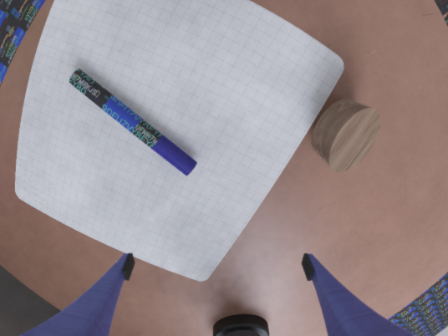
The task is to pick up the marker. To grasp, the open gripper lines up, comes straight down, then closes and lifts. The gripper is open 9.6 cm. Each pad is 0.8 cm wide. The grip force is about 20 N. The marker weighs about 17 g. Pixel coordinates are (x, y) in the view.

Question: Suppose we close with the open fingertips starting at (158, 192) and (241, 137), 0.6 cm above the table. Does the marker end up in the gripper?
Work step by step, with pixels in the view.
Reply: Way in: clear.
The fingers overlap it by 1.0 cm from their tips.
They only catch its edge, so the first finger pushes it aside.
Answer: No.
